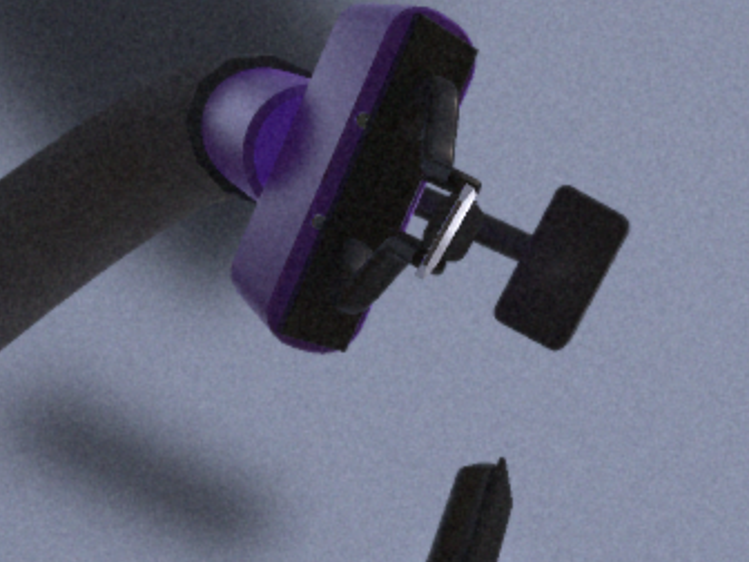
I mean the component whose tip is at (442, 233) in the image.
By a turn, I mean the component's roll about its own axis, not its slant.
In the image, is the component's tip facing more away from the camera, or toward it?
toward
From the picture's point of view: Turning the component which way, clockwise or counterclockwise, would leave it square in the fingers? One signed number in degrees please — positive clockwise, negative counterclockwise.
-5
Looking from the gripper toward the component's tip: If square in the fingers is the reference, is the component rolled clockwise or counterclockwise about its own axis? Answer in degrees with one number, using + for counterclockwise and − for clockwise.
5
